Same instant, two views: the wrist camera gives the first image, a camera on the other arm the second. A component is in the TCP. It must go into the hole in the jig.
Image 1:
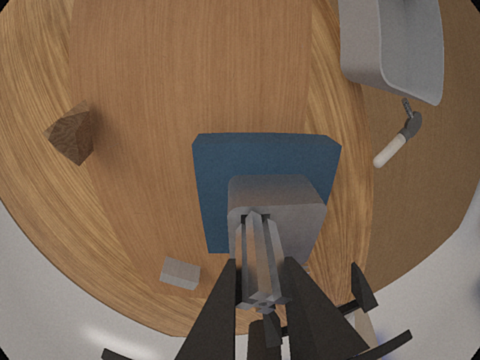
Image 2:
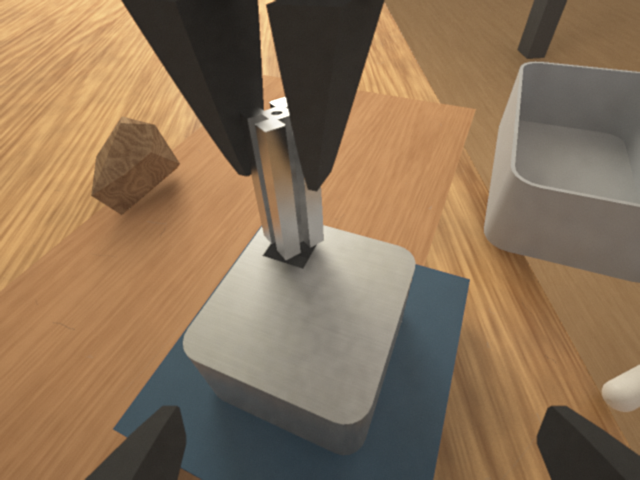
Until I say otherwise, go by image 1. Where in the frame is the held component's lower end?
(255, 226)

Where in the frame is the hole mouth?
(254, 225)

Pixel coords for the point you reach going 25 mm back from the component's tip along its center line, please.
(258, 253)

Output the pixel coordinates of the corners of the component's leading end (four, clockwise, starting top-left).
(251, 210), (275, 222), (259, 240), (235, 230)

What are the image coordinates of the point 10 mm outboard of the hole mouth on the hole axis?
(256, 235)

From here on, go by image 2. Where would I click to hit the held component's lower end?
(293, 237)

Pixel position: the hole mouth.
(292, 245)

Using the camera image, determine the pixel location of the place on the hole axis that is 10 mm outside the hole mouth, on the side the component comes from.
(290, 231)

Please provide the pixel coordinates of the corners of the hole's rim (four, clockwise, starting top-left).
(282, 225), (321, 236), (303, 268), (262, 255)

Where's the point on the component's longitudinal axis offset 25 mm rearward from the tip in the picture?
(287, 192)

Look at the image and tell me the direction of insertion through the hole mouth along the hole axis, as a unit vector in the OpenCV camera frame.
[0.04, 0.67, 0.74]

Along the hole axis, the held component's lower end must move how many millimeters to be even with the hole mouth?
3.6 mm

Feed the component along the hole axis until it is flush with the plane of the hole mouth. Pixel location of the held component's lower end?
(294, 243)

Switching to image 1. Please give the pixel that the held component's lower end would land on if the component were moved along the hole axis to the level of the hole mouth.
(255, 223)

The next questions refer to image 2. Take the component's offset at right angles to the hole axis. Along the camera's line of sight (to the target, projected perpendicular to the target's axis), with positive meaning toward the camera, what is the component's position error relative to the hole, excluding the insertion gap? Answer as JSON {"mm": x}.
{"mm": -1.6}

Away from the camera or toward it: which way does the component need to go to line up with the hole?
toward

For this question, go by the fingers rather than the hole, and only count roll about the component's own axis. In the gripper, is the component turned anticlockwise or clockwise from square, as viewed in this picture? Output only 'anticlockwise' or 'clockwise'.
clockwise

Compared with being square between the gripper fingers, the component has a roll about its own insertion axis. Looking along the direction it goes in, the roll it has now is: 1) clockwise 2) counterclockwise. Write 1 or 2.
1

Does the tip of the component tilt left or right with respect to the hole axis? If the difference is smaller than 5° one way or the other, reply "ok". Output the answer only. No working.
ok

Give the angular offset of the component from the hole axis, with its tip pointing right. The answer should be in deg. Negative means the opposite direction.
-1

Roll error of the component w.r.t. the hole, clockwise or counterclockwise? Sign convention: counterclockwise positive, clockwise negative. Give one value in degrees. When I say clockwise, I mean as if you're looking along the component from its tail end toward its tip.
-32

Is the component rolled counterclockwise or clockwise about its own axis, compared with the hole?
Clockwise

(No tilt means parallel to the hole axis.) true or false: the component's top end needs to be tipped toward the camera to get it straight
true

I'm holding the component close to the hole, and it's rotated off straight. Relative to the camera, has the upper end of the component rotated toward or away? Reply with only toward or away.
away

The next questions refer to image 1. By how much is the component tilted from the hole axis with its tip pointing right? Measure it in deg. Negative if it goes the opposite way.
+1
